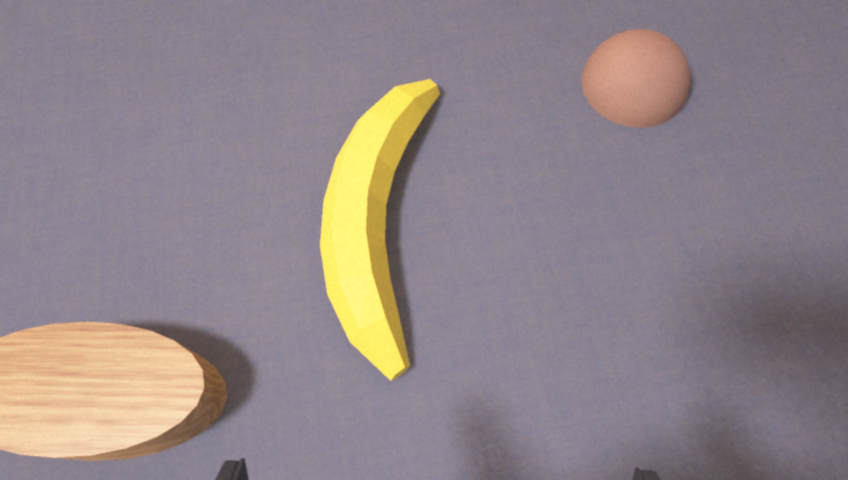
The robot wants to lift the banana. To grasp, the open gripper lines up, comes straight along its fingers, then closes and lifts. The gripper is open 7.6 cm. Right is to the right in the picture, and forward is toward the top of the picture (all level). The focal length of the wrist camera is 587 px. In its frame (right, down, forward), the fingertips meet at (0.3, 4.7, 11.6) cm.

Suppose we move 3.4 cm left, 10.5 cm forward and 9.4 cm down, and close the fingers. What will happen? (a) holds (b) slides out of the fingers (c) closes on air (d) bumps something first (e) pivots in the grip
a

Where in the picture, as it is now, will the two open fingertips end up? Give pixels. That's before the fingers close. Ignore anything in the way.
(264, 210) and (445, 212)

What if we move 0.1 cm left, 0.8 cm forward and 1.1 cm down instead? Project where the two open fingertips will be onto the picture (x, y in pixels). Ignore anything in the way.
(261, 434) and (606, 442)

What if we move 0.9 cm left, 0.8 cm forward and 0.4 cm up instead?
(203, 430) and (586, 438)

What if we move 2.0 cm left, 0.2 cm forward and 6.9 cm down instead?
(251, 472) and (497, 478)
